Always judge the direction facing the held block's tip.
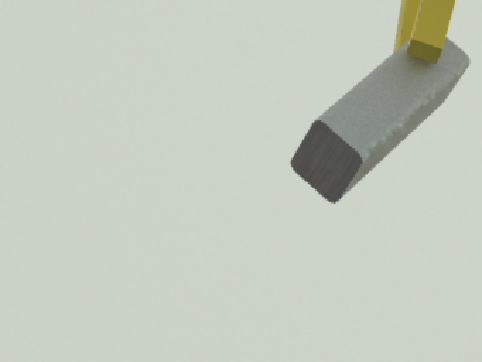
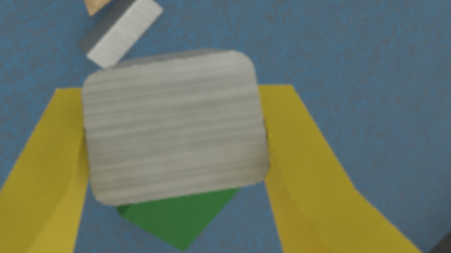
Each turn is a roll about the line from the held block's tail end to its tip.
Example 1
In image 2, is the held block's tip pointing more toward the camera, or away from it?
away
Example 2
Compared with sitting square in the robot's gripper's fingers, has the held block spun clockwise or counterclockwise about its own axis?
clockwise
